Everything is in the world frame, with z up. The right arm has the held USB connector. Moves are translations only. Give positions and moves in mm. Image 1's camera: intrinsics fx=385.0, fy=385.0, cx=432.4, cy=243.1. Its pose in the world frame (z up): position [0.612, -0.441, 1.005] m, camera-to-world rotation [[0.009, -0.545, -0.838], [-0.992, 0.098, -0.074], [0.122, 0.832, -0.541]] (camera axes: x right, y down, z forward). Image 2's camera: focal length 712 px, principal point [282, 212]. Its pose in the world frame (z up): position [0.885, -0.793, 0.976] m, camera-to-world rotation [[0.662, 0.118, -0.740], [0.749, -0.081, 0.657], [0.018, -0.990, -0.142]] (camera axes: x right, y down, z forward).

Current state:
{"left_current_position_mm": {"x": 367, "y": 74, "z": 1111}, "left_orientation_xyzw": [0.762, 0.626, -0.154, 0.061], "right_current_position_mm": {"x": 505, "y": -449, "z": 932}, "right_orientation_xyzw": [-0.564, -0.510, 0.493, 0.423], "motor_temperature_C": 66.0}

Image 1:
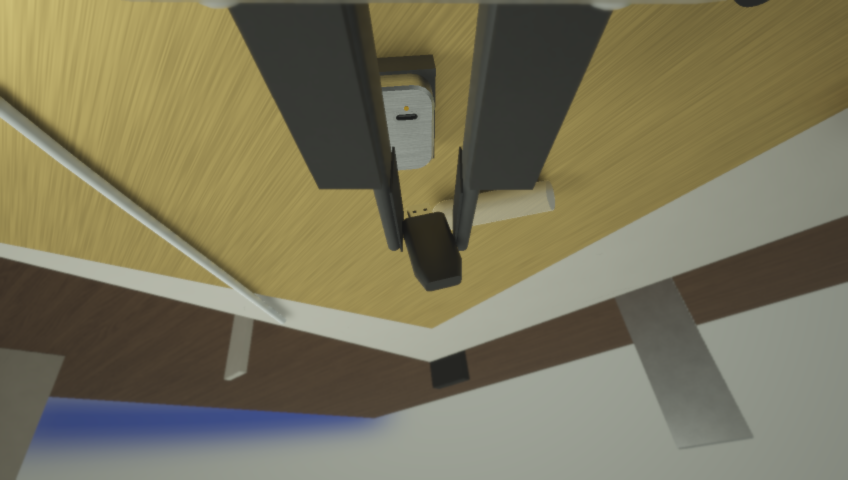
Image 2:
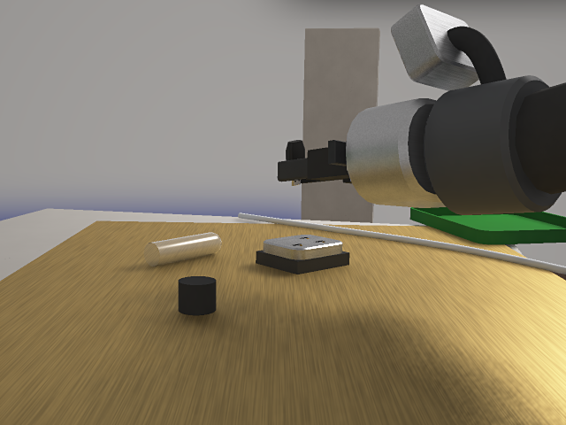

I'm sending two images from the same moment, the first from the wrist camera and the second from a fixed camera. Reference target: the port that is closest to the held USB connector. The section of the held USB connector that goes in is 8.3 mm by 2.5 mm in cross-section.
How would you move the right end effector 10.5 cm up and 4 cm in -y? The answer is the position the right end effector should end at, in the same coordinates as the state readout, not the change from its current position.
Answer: {"x": 505, "y": -489, "z": 1037}
